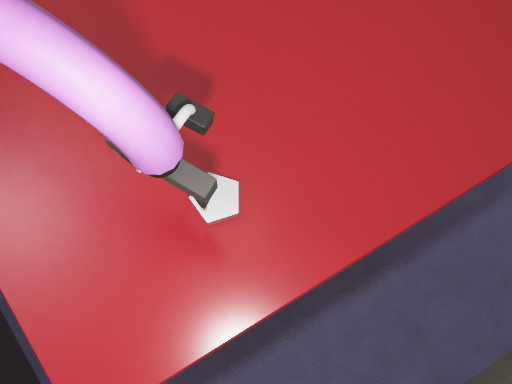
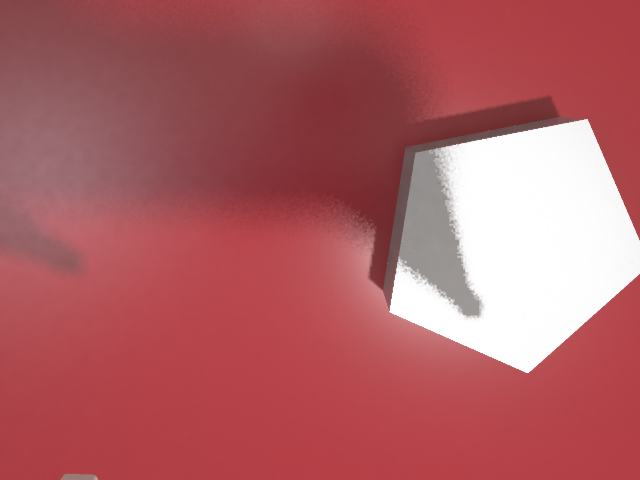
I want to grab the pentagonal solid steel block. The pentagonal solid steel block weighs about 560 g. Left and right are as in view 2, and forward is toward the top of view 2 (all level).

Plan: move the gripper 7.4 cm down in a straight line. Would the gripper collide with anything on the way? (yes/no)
yes
